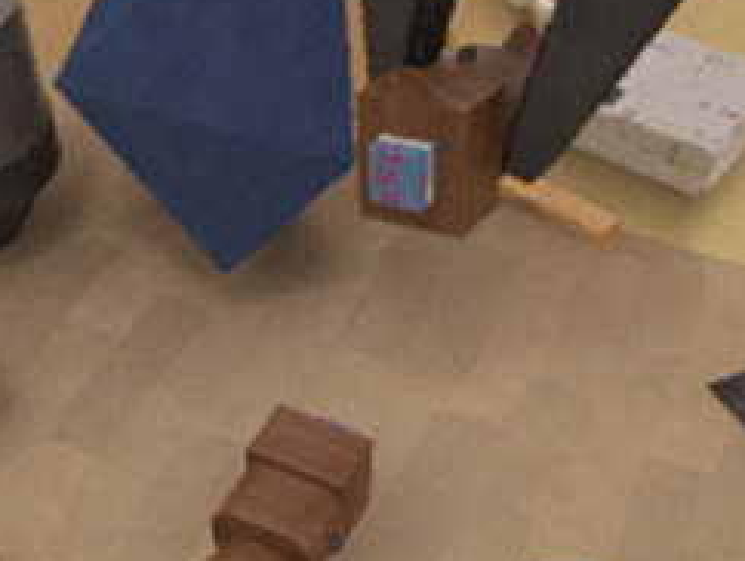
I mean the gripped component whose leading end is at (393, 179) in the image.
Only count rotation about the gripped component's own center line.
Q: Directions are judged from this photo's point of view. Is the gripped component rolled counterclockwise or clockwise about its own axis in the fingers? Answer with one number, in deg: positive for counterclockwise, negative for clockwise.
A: +16
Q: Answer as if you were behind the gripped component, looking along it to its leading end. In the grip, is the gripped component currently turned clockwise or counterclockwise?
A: clockwise
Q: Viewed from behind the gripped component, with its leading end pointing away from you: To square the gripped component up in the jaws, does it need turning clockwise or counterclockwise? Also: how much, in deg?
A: counterclockwise, 16°
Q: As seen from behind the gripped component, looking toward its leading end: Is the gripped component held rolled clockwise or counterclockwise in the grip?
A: clockwise
